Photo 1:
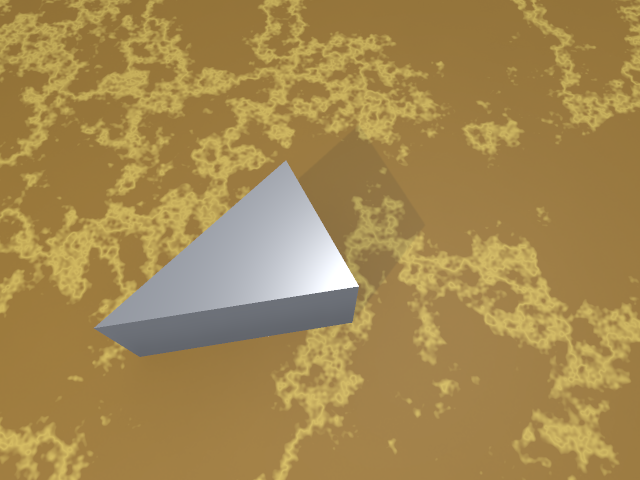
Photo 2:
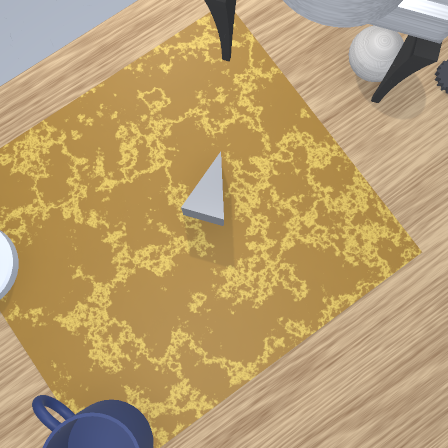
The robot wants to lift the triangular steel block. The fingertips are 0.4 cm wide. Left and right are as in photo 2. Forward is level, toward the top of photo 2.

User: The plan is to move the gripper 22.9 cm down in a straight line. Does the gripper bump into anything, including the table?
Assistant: Yes
